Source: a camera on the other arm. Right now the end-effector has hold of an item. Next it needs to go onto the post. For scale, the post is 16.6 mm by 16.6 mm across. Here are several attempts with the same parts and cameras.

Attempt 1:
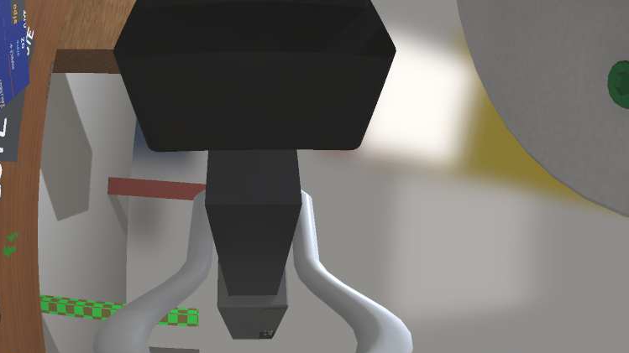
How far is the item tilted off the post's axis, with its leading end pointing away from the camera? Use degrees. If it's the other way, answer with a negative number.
0.0
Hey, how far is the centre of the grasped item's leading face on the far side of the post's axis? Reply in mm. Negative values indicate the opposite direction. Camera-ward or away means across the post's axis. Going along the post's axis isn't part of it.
0
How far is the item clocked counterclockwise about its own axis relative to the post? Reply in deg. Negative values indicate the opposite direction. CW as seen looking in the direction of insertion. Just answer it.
0.0
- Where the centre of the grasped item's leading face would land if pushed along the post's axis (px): (252,164)
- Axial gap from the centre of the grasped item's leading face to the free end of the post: 21 mm

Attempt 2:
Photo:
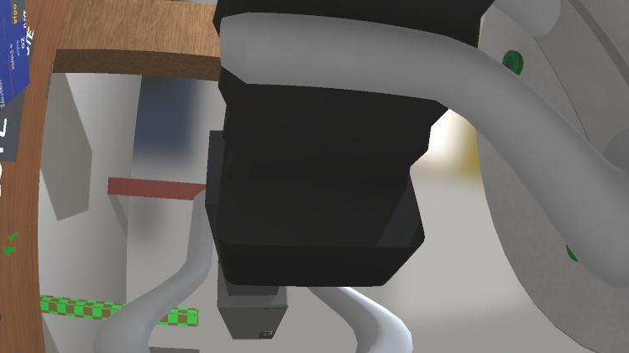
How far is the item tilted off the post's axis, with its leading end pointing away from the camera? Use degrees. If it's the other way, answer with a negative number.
-4.5
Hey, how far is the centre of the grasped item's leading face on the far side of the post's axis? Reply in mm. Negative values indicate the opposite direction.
-9
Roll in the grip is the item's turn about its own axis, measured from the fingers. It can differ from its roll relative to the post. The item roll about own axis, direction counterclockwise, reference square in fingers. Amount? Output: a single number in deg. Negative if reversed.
0.0
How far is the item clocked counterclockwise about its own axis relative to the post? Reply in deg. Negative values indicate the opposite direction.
-2.8
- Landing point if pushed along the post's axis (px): (305,217)
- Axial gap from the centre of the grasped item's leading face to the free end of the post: 1 mm

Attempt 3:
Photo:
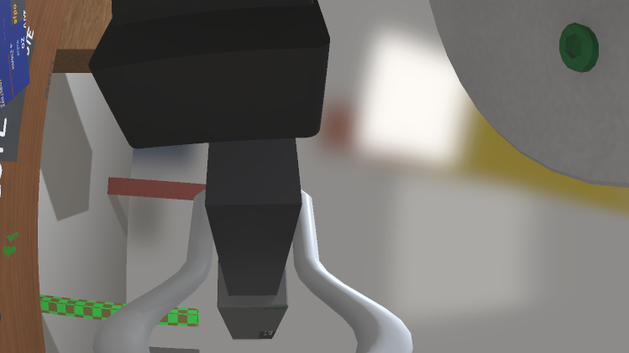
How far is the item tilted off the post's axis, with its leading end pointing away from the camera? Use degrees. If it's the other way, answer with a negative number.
-1.1
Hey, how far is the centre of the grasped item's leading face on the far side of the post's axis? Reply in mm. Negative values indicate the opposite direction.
4
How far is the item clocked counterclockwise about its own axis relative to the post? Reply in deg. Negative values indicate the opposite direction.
0.0
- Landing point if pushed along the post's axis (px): (230,148)
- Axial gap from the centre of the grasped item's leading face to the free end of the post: 17 mm

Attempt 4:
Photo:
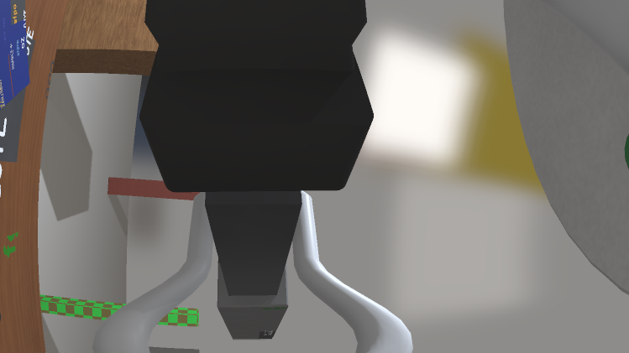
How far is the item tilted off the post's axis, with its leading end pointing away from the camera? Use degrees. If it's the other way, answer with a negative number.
-0.1
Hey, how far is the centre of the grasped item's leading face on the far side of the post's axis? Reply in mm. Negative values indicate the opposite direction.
0
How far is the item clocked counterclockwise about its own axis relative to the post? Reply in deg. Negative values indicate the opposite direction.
0.0
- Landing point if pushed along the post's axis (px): (254,164)
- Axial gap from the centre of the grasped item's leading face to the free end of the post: 11 mm

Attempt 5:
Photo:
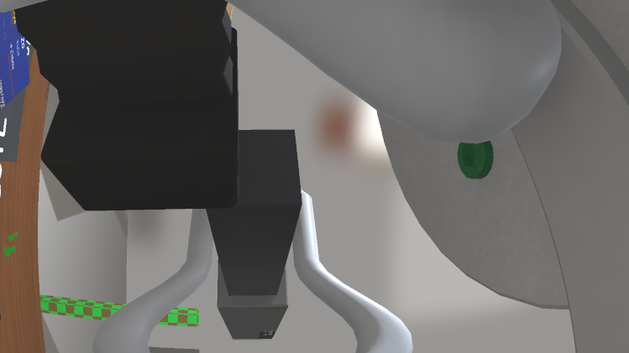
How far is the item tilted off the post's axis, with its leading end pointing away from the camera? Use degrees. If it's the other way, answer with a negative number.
1.9
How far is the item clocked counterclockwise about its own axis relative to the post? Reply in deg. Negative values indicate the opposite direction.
0.9
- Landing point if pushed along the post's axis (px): (171,166)
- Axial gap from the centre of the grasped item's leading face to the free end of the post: 7 mm

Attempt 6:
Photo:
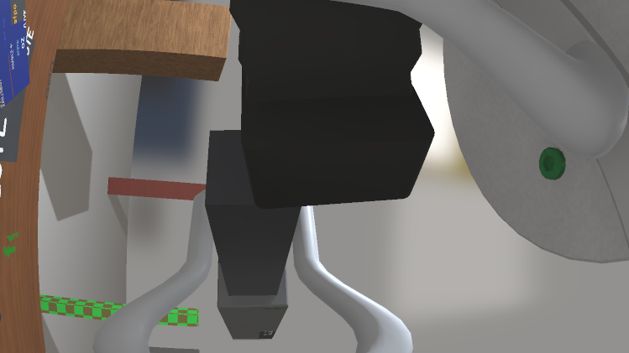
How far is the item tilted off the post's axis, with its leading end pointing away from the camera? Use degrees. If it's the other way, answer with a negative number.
-3.0
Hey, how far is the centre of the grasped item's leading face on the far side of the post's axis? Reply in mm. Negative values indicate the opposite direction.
3
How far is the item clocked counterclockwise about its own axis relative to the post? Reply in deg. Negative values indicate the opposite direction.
0.2
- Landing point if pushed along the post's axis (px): (320,159)
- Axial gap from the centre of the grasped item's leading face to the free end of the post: 5 mm
